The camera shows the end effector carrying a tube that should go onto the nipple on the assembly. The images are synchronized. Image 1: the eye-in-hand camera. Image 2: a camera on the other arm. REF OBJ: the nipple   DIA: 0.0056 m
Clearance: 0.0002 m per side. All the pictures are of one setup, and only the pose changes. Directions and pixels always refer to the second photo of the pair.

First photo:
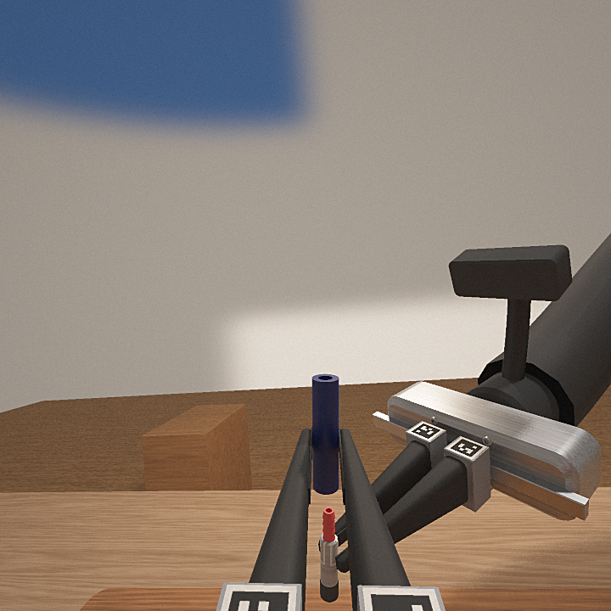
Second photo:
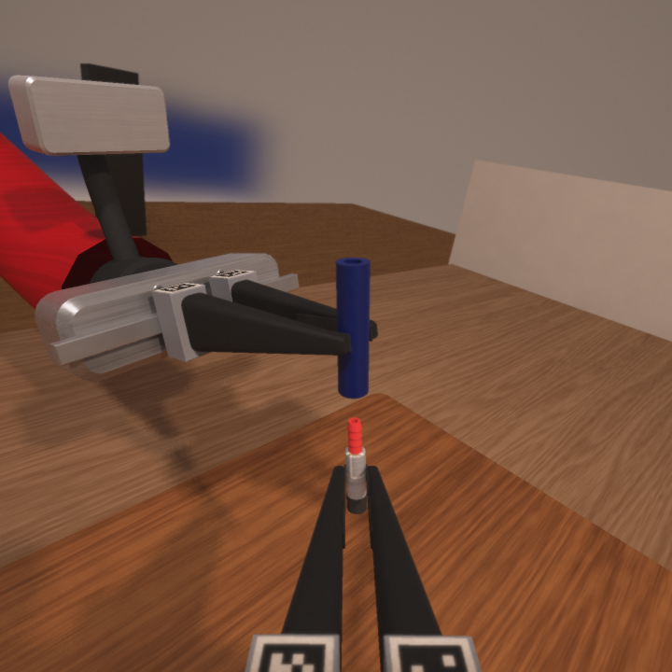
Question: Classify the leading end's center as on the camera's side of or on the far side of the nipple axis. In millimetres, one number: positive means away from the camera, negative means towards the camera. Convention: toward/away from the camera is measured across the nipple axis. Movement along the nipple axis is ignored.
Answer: +1.8
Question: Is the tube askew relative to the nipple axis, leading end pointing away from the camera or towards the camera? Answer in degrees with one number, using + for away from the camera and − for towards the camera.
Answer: +1
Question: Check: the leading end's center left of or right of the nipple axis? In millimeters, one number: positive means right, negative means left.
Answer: -0.1
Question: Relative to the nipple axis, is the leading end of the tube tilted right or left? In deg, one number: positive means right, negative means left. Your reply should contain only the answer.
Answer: -1

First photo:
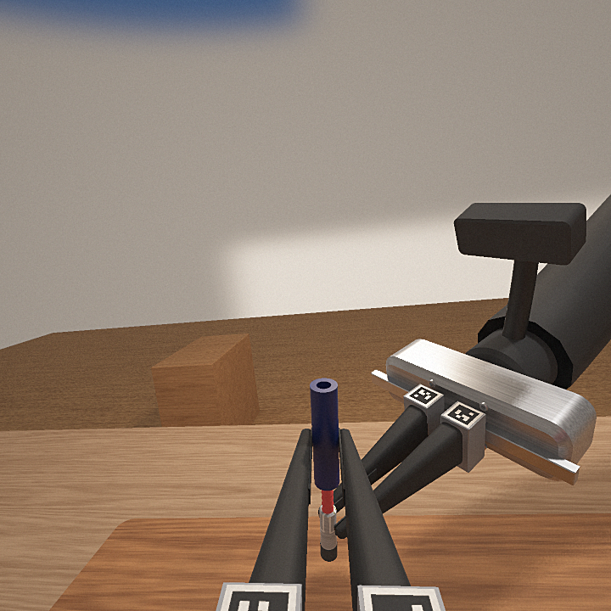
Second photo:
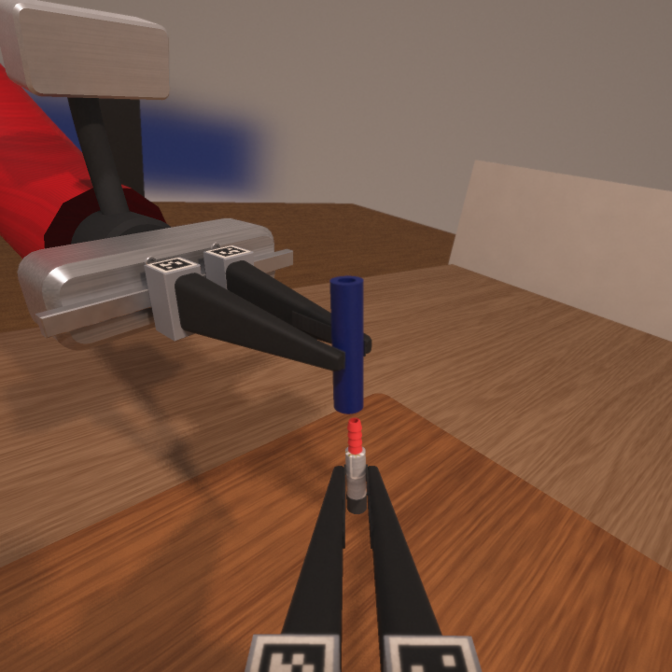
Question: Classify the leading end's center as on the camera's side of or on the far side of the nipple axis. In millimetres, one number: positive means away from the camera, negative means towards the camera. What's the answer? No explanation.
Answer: +1.7
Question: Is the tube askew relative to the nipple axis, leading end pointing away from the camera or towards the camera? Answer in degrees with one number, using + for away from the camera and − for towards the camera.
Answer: 0
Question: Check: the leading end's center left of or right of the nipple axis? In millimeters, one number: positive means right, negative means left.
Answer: -2.0
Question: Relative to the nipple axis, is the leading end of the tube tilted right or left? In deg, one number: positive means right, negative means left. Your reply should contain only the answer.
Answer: -1

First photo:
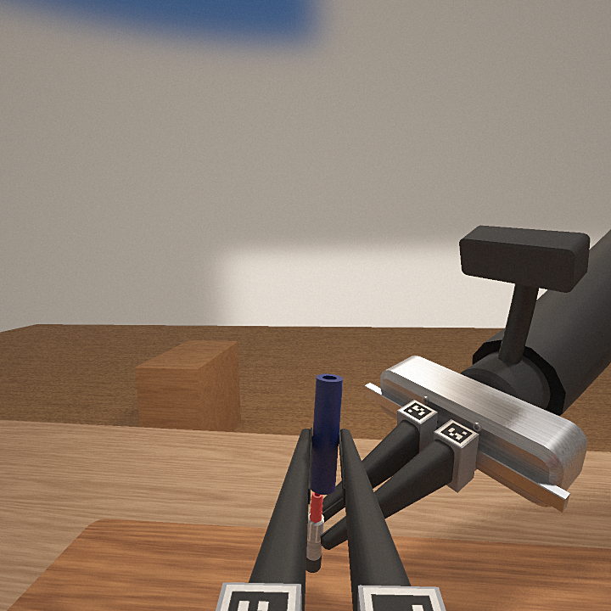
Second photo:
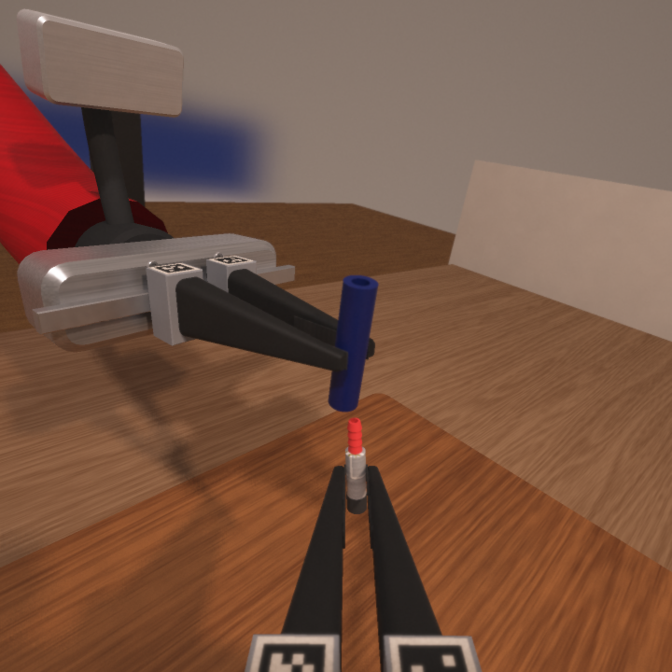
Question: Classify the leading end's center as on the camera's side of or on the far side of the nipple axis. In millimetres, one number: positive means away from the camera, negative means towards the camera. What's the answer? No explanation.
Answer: +1.2
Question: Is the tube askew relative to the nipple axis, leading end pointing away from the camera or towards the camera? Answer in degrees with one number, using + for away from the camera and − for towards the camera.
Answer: +8
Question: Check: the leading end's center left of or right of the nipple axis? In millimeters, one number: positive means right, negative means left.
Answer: -4.0
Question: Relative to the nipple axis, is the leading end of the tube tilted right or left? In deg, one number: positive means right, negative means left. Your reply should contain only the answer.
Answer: -9
